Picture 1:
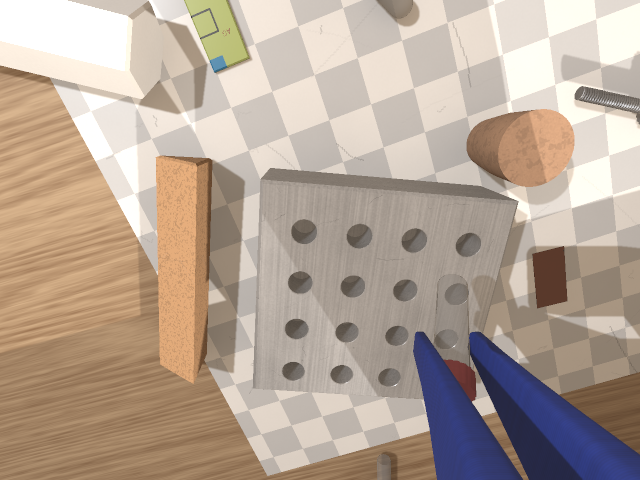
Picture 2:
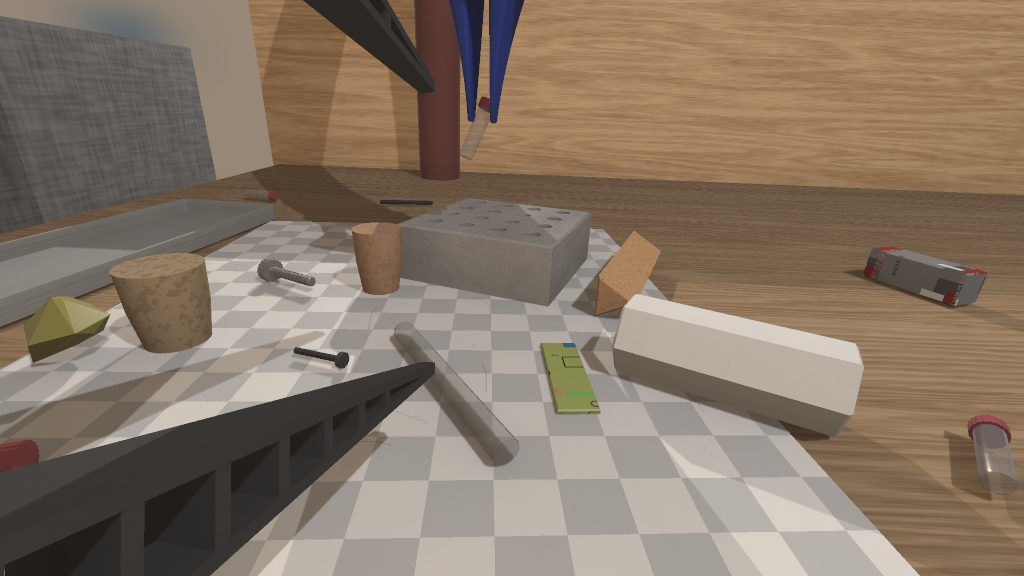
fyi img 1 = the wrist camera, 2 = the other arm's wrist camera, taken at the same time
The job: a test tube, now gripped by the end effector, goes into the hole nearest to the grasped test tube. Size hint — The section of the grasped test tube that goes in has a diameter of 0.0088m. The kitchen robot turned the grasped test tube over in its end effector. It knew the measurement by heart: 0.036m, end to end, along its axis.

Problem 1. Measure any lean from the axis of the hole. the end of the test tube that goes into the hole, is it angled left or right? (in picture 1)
right

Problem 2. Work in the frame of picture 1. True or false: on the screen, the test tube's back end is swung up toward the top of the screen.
False

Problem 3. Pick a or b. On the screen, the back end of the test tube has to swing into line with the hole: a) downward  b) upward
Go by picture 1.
b
